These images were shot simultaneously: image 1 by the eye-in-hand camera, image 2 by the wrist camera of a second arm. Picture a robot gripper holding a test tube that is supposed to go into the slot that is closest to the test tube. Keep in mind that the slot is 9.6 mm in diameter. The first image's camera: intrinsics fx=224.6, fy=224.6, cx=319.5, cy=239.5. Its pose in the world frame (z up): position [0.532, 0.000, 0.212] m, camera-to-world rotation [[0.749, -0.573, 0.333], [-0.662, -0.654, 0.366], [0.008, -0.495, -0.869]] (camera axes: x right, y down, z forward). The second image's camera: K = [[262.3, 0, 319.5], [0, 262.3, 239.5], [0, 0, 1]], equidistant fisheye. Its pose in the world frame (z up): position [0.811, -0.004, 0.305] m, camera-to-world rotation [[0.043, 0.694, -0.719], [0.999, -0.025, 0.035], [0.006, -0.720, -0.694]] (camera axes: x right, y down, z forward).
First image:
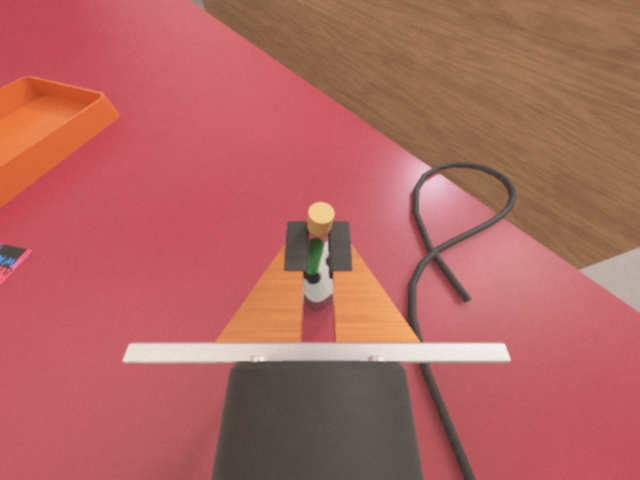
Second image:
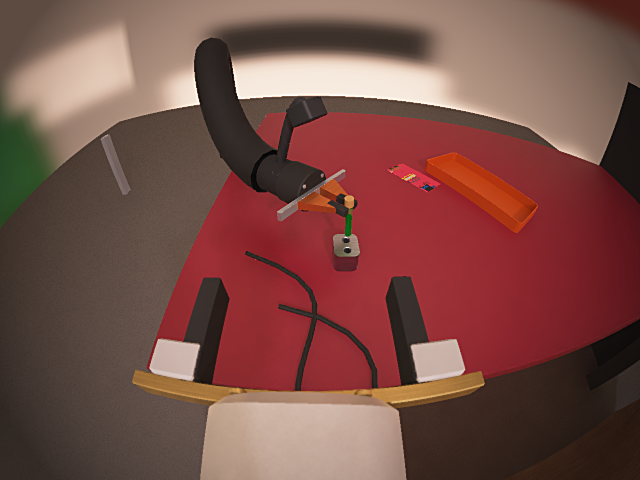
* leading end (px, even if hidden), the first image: [311, 268]
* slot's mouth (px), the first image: [312, 276]
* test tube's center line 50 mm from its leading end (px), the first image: [319, 226]
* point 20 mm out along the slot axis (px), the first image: [312, 264]
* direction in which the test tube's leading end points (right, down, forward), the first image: [-0.10, 0.49, 0.86]
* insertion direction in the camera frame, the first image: [-0.01, 0.49, 0.87]
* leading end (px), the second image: [347, 234]
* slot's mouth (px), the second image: [346, 240]
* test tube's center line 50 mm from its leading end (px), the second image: [349, 205]
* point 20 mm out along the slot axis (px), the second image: [347, 228]
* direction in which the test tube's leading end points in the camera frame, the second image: [0.05, 0.67, 0.74]
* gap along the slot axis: 10 mm
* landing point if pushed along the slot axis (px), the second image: [347, 240]
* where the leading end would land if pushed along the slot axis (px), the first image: [312, 274]

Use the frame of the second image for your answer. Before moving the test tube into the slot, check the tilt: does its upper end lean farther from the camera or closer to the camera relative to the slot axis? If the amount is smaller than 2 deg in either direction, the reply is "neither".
closer

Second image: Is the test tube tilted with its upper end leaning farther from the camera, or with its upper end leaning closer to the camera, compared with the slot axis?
closer

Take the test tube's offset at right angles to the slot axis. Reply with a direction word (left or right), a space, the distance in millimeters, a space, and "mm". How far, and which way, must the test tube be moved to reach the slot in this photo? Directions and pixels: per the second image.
left 2 mm

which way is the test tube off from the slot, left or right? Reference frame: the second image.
right

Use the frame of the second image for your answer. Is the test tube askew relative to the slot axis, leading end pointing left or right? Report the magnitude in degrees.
right, 3 deg

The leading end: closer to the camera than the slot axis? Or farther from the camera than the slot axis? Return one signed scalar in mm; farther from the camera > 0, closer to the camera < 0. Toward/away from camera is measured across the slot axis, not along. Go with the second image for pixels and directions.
-1

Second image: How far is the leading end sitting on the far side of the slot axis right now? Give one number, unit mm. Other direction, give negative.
-1

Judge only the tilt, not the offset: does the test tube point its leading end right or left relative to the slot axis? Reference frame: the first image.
left

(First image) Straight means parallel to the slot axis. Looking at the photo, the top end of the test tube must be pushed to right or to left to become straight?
left
